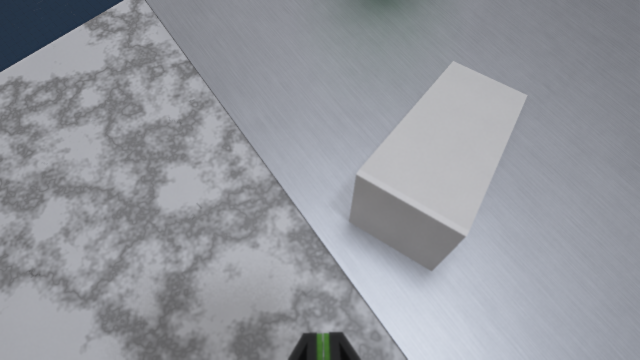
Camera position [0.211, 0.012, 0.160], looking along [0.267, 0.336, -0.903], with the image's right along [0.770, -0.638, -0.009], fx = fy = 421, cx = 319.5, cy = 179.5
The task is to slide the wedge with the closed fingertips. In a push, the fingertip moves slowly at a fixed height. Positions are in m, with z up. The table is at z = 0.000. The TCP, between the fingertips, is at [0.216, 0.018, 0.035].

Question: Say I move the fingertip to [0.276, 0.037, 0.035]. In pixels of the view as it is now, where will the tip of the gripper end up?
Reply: [426, 173]

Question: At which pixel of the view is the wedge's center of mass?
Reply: [436, 164]

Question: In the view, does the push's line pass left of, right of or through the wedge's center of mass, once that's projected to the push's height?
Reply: Through it

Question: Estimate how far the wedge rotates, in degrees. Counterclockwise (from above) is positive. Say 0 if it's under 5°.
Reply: 0

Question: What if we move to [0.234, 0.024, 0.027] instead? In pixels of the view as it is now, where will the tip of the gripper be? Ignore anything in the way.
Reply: [356, 290]
